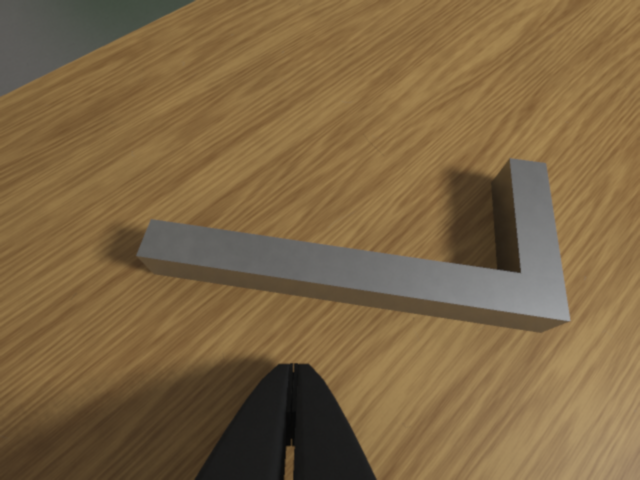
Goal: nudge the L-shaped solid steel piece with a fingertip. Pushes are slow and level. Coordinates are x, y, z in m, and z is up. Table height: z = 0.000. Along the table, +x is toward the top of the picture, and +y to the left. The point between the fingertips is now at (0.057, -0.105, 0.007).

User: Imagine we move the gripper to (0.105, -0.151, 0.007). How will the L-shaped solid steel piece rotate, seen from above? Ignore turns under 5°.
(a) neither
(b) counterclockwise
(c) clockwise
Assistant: a
